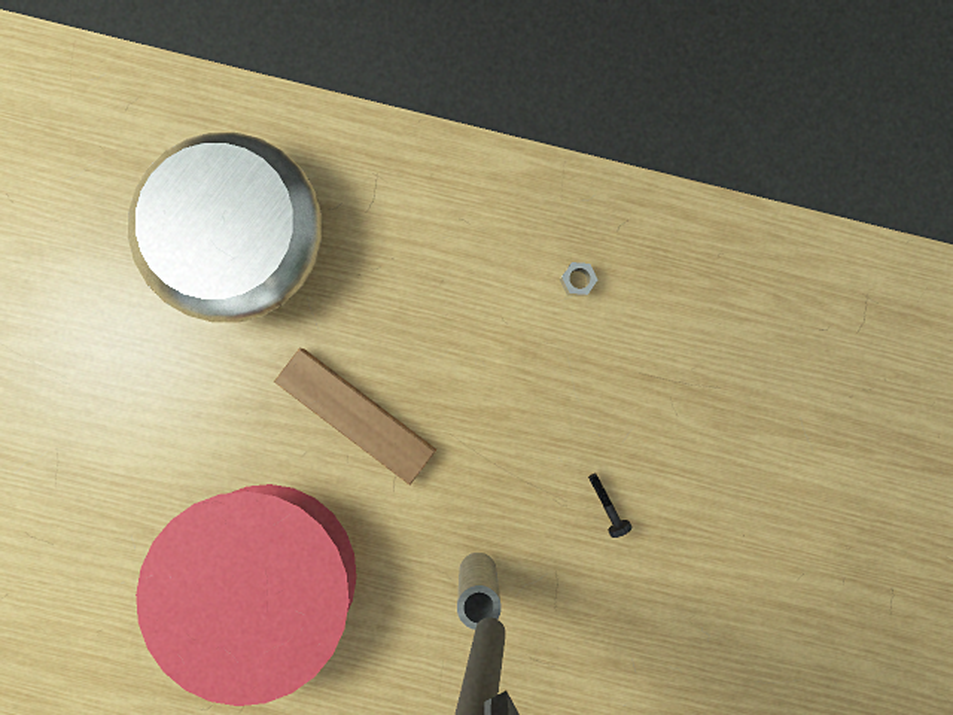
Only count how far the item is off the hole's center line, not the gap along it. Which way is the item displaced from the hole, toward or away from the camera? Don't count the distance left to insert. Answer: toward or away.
away

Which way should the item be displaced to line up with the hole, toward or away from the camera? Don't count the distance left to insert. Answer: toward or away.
toward

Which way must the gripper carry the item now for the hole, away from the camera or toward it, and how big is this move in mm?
Toward the camera, 6.0 mm.

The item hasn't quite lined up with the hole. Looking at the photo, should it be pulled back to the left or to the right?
It should be pulled back to the left.

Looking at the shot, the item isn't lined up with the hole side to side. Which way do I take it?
Left

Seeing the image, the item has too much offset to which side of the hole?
The right

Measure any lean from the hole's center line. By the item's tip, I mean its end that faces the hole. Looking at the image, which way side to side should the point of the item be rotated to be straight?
Left

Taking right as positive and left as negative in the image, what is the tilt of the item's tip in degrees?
7°

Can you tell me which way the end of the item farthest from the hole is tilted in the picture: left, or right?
Left
